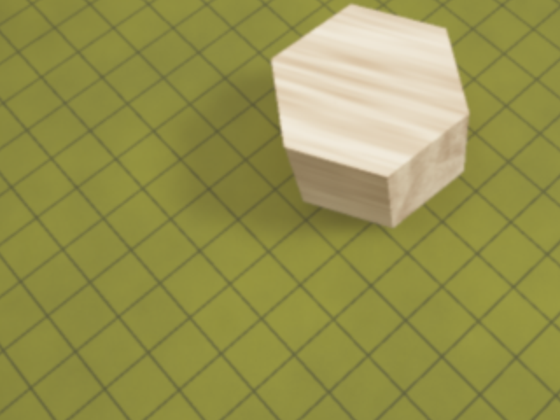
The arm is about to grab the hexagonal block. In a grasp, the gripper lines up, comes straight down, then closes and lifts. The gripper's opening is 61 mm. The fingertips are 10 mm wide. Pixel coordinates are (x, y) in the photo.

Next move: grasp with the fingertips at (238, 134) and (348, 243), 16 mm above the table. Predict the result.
A finger catches its edge, and pushes it aside.
